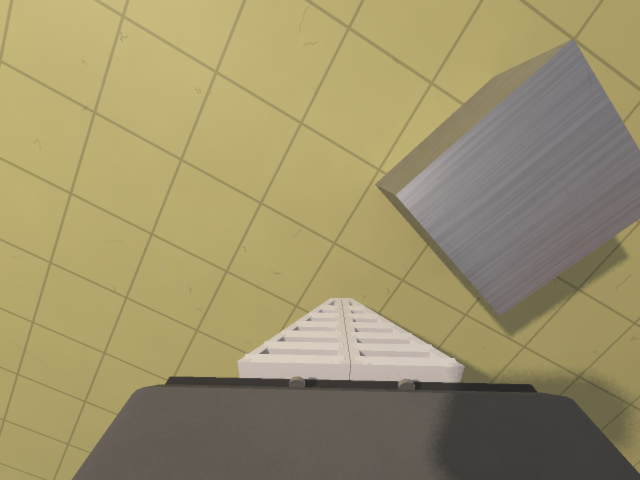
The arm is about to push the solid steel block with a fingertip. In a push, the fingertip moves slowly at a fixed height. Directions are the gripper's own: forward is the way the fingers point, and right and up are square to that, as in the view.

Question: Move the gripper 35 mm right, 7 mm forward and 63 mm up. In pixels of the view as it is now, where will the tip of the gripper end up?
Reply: (426, 178)

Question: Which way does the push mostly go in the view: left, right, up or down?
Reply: up

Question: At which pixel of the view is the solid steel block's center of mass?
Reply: (496, 190)

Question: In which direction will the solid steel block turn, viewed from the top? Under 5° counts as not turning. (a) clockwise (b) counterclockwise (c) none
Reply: a

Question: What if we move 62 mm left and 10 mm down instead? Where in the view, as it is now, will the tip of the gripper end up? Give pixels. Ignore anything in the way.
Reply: (220, 319)

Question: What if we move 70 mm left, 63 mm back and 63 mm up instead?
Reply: (27, 236)
